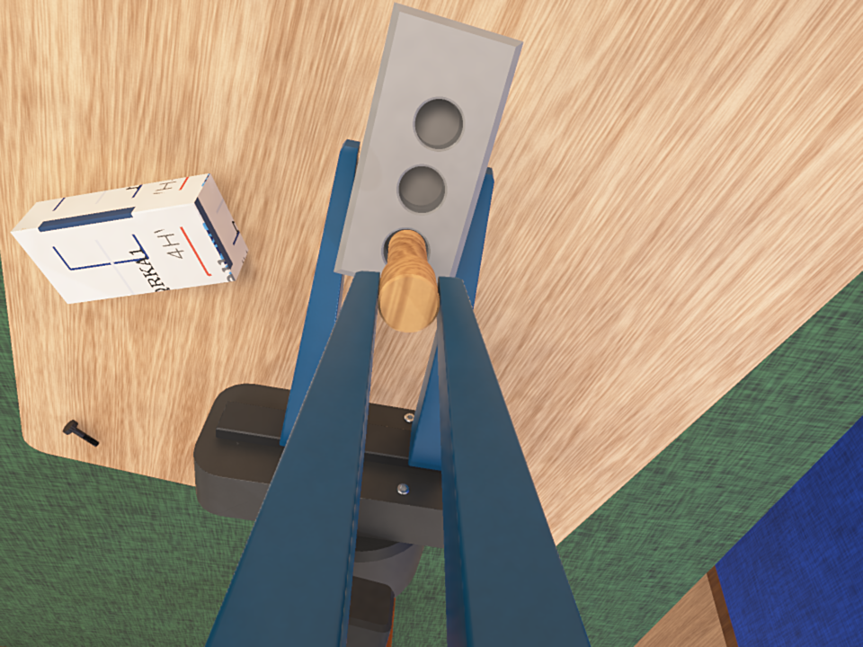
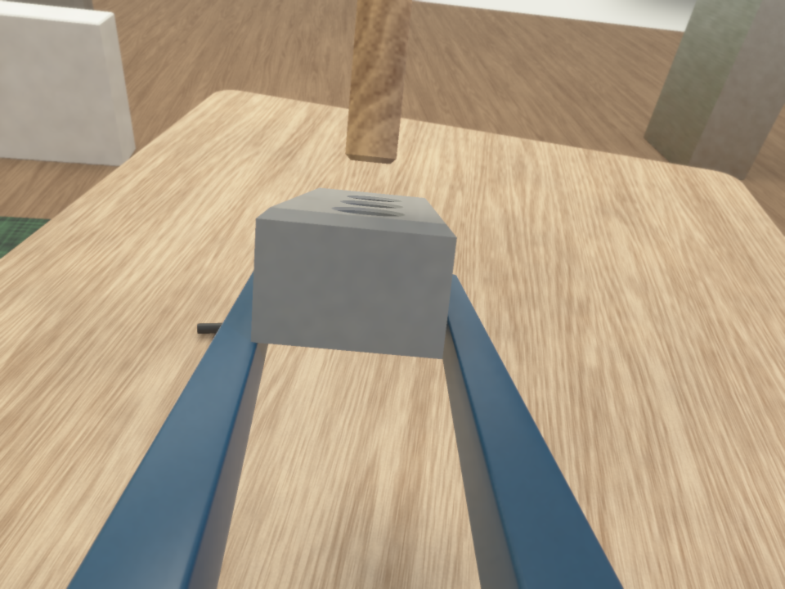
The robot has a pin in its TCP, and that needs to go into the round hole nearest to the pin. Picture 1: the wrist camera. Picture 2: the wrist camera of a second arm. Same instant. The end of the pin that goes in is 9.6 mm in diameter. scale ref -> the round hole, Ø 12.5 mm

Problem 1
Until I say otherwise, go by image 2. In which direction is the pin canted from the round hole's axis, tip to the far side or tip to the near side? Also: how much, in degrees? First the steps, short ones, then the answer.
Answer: Tip at (370, 162)
20 mm back along its center line: (380, 47)
If it were straight, that would be at (379, 47)
The difference has a component of 0.0 px to the far side
At about 1.02 px/mm, that's 0.0 / 1.02 = 0.0 mm
Its tail end leans asin(0.0 / 20) = 0° that way
So: 0°

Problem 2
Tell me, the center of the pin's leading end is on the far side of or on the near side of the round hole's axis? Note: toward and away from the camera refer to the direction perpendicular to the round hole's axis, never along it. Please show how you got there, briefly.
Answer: Image 2: tip at (370, 162), round hole at (368, 211)
Image 1: tip at (407, 247), round hole at (405, 251)
Let g be the gap along the axis, d the offset away from image 2's camera, and s the offset to the right in image 2
s ≈ -0.4 mm
In image 2 it looks 9.1 mm out along the axis: 1.0 g + 0.09 d = 9.1
In image 1 it looks -1.2 mm out along the axis: 0.24 g - 0.95 d + 0.2 s = -1.2
Solving: g = 8.8 mm, d = 3.4 mm
So: far side
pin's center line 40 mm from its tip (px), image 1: (408, 294)
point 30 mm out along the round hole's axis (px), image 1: (405, 283)
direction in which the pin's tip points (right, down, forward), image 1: [-0.05, -0.35, 0.93]
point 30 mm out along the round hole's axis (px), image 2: (383, 36)
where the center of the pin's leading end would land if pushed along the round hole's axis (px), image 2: (366, 209)
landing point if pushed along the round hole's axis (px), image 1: (407, 239)

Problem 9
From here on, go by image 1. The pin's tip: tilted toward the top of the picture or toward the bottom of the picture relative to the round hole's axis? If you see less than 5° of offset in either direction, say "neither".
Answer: neither
